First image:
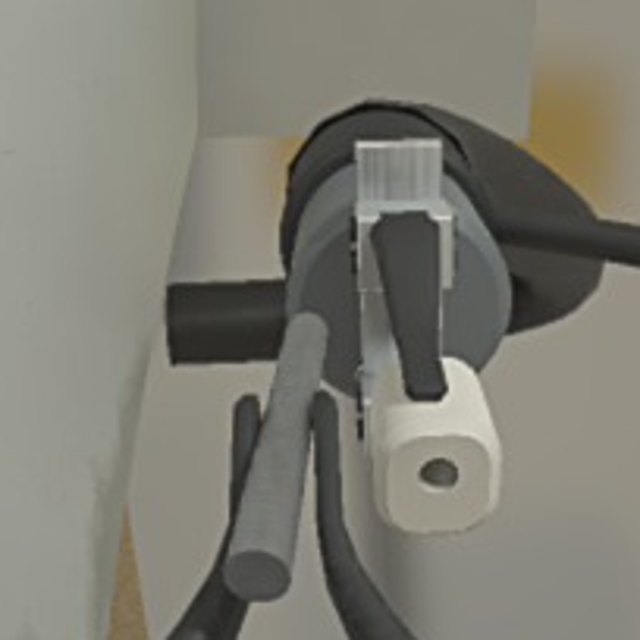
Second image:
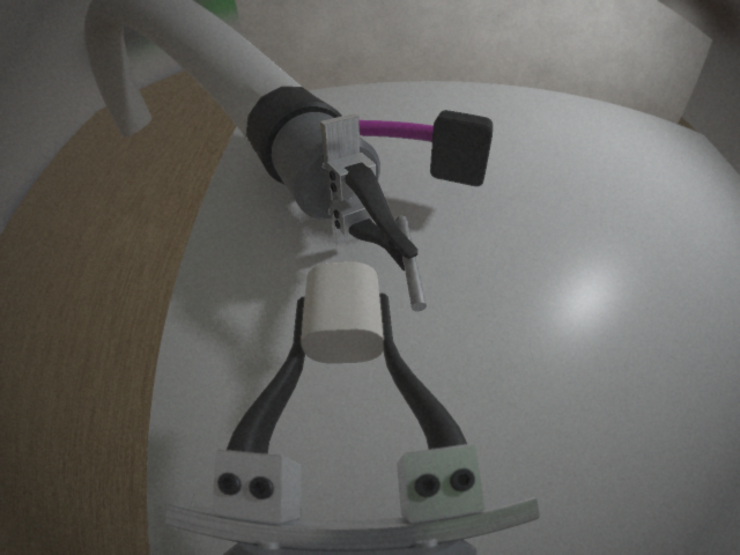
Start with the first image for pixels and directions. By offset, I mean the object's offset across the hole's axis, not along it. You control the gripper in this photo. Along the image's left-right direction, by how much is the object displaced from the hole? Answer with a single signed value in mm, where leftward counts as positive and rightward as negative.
+19.2 mm

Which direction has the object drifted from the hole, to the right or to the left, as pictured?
It has drifted to the left.

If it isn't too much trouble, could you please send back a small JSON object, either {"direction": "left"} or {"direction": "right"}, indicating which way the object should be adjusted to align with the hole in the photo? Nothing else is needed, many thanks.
{"direction": "right"}

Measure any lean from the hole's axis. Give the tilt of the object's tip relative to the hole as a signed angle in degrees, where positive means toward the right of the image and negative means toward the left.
+2°

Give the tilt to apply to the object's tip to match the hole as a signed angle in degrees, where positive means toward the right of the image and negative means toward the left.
-2°

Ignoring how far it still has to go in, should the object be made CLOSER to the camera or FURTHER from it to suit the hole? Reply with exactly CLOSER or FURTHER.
FURTHER
